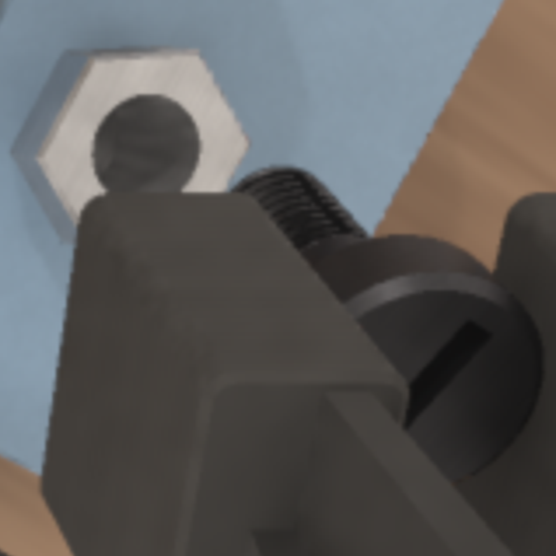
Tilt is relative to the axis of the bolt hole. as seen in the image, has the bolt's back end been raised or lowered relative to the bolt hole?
it's been lowered.
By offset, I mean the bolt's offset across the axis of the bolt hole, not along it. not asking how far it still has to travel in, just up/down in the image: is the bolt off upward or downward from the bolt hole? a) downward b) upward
a
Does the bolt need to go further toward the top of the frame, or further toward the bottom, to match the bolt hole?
Further toward the top
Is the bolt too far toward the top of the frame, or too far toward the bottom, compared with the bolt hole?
Too far toward the bottom
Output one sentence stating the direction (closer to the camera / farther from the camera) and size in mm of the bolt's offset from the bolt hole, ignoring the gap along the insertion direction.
The bolt is 4 mm farther from the camera.
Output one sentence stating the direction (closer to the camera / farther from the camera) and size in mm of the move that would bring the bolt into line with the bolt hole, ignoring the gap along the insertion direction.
Move it 4 mm closer to the camera.
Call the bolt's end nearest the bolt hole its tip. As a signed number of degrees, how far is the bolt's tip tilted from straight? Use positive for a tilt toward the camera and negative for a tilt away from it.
-2°
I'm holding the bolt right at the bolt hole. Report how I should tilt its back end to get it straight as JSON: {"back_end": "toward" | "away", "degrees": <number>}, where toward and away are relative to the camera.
{"back_end": "away", "degrees": 2}
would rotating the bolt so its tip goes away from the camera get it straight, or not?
no
